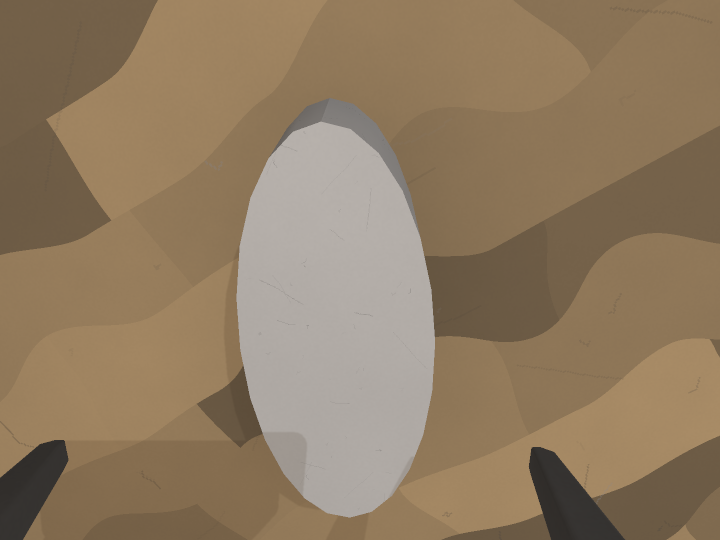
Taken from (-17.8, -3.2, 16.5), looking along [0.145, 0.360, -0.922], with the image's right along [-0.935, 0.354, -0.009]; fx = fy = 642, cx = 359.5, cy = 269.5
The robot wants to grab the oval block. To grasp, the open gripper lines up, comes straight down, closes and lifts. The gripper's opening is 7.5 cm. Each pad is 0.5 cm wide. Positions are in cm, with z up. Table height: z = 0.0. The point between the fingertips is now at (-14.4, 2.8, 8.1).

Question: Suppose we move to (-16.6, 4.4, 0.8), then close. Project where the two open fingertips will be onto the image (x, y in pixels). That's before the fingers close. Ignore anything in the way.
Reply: (283, 300) and (561, 304)

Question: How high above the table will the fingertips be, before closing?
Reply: 0.8 cm

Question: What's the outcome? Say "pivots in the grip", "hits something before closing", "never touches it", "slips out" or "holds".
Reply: hits something before closing
